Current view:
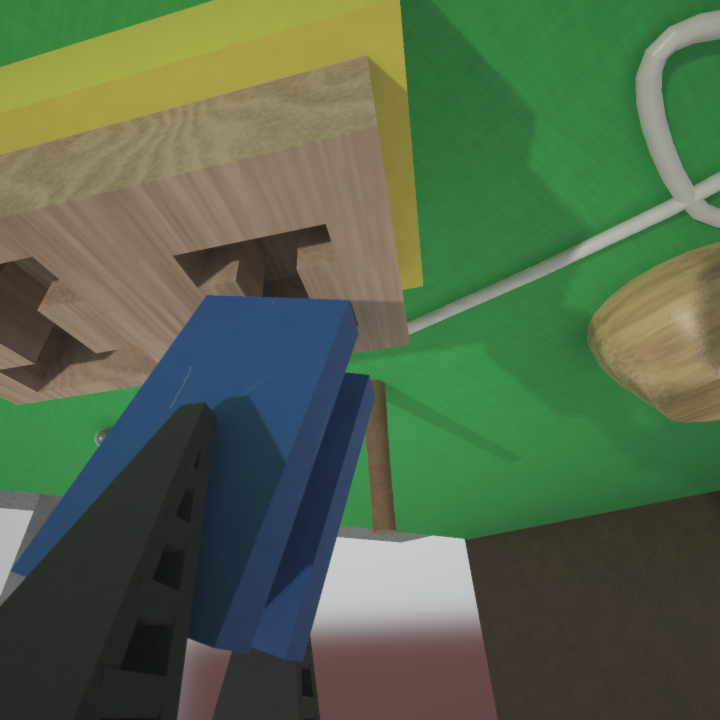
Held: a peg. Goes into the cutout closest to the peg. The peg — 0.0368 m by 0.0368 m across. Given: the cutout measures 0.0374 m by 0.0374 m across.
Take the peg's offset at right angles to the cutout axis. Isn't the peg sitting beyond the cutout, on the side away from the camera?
Yes
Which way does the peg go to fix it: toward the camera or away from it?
Toward the camera, 5.6 mm.
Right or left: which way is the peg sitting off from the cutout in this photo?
right
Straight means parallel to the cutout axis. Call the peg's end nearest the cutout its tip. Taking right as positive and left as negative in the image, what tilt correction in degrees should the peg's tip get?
-18°
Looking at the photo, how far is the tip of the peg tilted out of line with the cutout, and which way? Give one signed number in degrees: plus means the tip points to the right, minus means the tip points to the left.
18°
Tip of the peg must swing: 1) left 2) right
1
